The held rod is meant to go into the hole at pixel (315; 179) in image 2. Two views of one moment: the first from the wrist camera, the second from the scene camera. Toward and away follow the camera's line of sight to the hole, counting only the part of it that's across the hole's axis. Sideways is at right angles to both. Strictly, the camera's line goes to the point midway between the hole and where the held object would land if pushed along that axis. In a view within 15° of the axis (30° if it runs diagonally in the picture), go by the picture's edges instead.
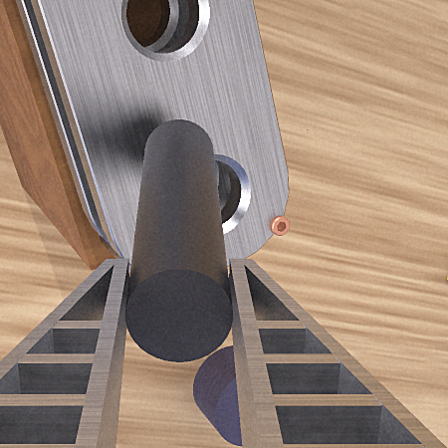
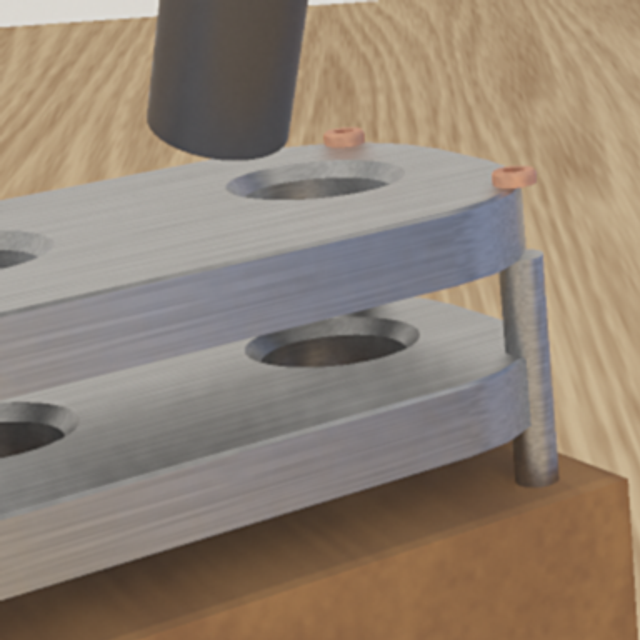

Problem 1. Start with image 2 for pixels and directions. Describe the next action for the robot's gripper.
Swing the held rod's rear end 12.4° to the left and 18.2° away from the viewer, pivoting on its tip. Shift the held rod 10 mm to the right and 14 mm away from the viewer. Then slide it straight in.
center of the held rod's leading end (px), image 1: (179, 152)
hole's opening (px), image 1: (211, 196)
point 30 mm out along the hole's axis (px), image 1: (270, 230)
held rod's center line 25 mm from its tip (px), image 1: (179, 197)
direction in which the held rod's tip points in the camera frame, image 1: [0.00, -0.45, 0.89]
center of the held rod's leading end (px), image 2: (218, 125)
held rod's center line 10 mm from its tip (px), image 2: (229, 38)
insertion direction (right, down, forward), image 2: [0.05, 0.95, 0.31]
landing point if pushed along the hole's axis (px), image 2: (228, 216)
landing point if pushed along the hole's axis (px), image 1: (164, 145)
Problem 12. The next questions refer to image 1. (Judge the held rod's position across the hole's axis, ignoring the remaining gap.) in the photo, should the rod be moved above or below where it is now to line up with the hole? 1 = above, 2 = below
2
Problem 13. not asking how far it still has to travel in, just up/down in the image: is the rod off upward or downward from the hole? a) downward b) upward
b
